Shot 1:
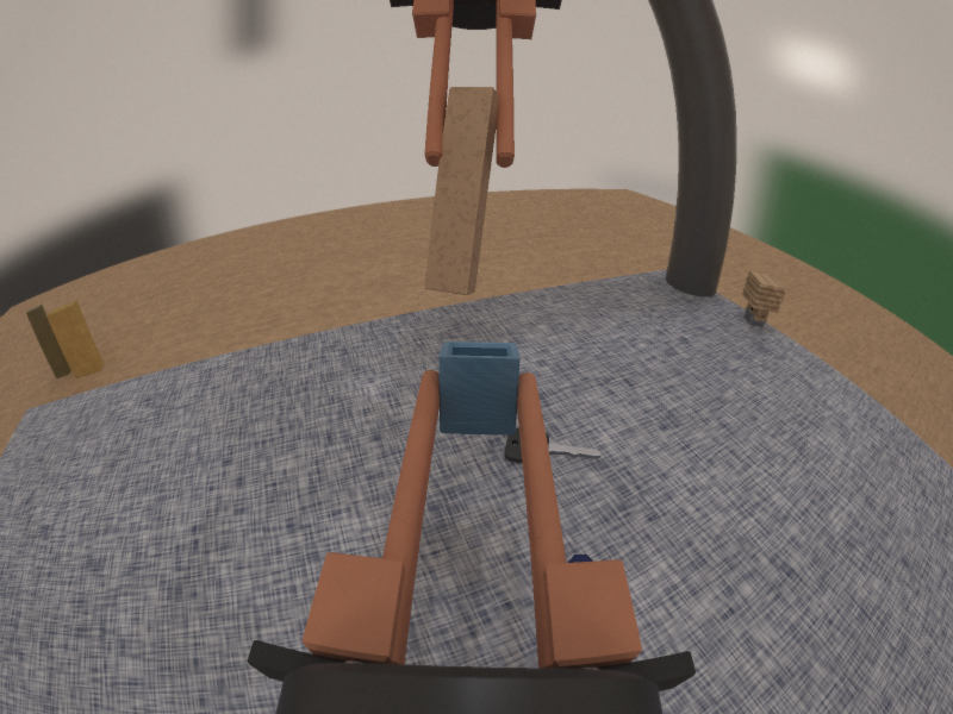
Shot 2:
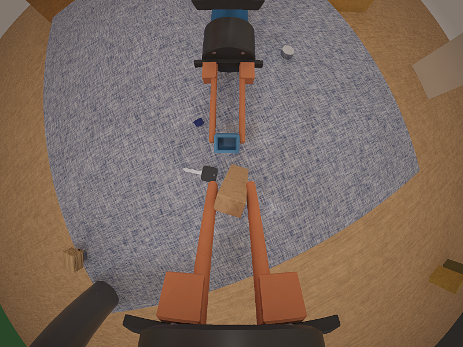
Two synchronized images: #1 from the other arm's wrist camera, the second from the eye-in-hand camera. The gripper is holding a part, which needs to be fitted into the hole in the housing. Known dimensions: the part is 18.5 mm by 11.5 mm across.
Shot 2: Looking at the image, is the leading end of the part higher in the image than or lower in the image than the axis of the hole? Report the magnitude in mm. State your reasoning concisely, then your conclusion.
Tip at [238, 171], hole at [226, 143]
Gap along the axis ≈ 17.6 mm
Pushed straight in, it lands at [238, 167]
Its miss has a component of 23.7 px toward the bottom of the picture
Scale that way ≈ 0.88 px/mm
Offset = 23.7 / 0.88 = 26.9 mm
=> 26.9 mm lower
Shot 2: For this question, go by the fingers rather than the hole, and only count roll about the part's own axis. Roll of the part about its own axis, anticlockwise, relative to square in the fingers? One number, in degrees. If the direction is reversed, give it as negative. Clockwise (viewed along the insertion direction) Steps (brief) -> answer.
Across its tip, its midline runs from [230, 169] to [246, 174]
Square in the fingers, that would run from [230, 171] to [246, 171]
So it's rolled about 16° clockwise
=> -16
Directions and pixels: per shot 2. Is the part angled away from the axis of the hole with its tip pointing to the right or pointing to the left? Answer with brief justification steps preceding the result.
Tip at [238, 171]
50 mm back along its center line: [234, 187]
If it were straight, that would be at [240, 187]
The difference has a component of 6.3 px to the left
At about 1.26 px/mm, that's 6.3 / 1.26 = 5.0 mm
Its rear end leans asin(5.0 / 50) = 6° that way, so its tip points to the right
=> right
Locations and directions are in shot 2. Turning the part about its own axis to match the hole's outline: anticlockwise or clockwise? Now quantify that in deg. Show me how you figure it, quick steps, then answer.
Across its tip, its midline runs from [230, 169] to [246, 174]
Matched to the hole, that would run from [230, 171] to [246, 171]
So it's rolled about 16° clockwise
=> 16° anticlockwise
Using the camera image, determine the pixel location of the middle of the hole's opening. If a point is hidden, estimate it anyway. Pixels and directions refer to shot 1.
[479, 349]
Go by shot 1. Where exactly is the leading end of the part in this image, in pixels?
[450, 290]
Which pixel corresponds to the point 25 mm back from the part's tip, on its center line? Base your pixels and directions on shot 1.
[456, 231]
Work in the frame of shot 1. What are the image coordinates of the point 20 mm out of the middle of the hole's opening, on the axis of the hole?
[481, 294]
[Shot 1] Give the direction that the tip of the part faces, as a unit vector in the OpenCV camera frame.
[-0.12, 0.95, 0.29]
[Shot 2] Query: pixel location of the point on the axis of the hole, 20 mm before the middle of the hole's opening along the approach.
[226, 146]
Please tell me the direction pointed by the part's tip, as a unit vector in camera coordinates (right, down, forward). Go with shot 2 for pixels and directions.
[0.10, -0.26, 0.96]
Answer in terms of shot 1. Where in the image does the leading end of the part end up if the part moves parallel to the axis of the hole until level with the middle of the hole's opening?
[449, 331]
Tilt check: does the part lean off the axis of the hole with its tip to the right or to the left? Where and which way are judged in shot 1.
left
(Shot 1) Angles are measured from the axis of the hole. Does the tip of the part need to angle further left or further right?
Further right
